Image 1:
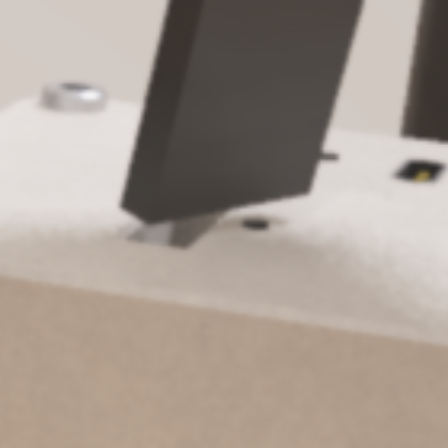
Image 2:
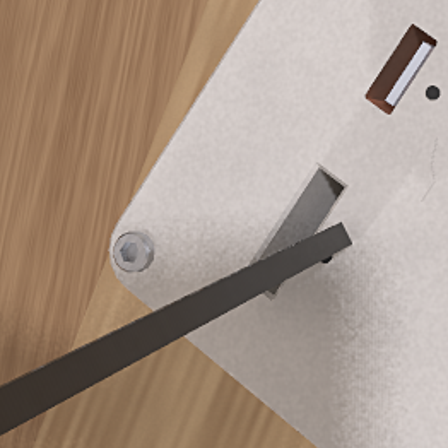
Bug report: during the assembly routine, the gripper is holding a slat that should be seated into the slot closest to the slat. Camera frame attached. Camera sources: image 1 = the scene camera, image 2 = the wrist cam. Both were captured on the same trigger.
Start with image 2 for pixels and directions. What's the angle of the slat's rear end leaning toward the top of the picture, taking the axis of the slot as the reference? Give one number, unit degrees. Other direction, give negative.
-11
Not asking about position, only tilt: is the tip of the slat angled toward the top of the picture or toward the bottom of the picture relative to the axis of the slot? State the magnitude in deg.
11° up
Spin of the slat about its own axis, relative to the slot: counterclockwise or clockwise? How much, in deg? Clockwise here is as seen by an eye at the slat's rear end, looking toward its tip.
31° clockwise
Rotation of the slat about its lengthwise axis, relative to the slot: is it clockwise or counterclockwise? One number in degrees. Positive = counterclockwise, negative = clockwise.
-31
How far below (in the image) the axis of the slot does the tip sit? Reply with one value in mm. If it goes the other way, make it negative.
3.5
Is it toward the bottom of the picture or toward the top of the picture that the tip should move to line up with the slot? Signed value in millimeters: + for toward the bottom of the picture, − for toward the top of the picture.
-3.5
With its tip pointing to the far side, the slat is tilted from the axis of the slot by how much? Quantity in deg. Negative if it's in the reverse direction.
2
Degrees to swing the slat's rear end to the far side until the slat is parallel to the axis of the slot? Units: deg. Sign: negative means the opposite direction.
2
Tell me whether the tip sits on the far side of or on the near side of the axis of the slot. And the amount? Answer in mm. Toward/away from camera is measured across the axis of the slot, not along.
1.1 mm to the near side
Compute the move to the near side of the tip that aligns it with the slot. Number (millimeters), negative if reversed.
-1.1
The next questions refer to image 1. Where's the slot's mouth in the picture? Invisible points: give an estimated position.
(180, 216)
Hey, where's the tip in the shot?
(215, 203)
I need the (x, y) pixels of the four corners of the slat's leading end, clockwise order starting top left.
(117, 209), (279, 179), (309, 196), (148, 227)
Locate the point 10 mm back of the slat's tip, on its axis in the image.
(248, 76)
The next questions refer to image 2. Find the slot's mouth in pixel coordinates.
(294, 231)
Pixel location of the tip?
(295, 256)
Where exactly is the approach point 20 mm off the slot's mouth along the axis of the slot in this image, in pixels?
(220, 233)
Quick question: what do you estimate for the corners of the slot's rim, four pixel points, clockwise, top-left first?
(317, 167), (343, 187), (271, 295), (246, 275)
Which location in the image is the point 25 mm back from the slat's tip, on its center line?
(208, 301)
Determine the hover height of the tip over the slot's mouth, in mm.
1.9
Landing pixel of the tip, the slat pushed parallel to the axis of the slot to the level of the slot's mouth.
(302, 256)
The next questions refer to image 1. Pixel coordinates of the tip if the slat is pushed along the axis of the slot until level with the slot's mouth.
(211, 227)
